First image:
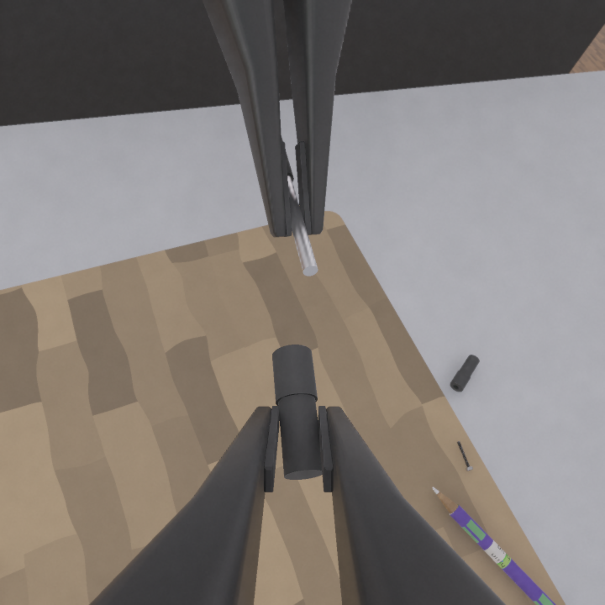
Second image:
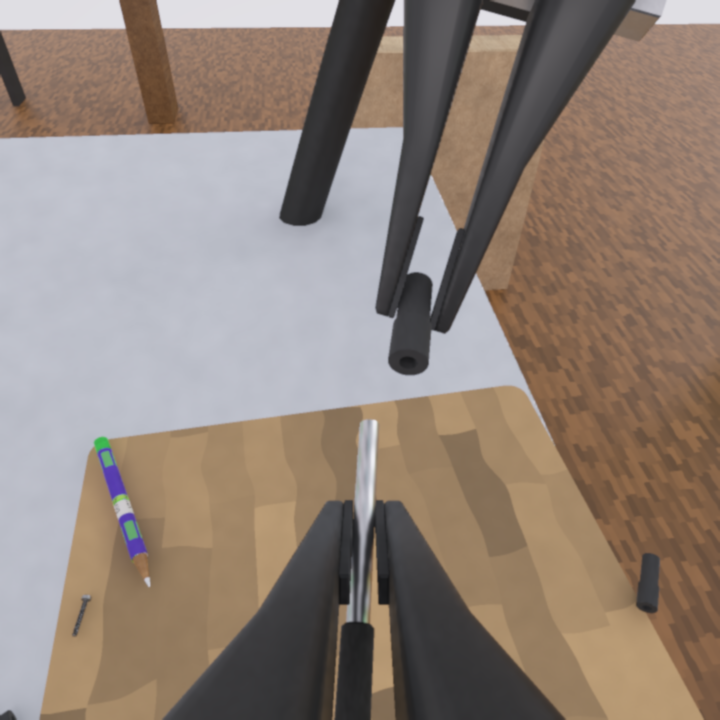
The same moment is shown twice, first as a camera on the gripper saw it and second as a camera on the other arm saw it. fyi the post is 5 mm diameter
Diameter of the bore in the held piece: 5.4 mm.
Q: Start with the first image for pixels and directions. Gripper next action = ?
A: Swing the held piece's back end 6° to the right and 4° toward the viewer, pivoting on its leading end. Move the held piece 11.9 mm to the right and 4.6 mm toward the viewer. Then push it straight on.

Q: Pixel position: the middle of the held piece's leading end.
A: [291, 353]

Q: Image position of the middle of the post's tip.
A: [310, 270]

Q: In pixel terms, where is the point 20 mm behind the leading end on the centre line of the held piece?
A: [298, 417]

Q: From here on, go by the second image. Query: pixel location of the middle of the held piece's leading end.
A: [408, 362]

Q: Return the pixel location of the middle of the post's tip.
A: [369, 424]

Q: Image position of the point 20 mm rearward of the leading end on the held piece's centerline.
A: [413, 316]

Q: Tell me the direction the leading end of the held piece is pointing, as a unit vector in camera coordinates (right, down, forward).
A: [-0.14, 0.73, -0.67]

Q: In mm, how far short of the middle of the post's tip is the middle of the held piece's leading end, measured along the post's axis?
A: 25.9 mm

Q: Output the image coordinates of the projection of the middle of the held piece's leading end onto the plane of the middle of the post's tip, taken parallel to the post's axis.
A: [407, 441]

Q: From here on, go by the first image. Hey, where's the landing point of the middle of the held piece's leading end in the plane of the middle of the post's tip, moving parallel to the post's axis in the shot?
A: [277, 287]

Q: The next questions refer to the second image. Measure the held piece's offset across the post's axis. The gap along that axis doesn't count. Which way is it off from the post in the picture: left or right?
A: Right

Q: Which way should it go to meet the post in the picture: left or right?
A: Left

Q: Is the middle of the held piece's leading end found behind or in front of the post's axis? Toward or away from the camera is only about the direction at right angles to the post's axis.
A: behind

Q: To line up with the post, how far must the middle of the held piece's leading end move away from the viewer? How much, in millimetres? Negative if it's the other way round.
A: -8.1
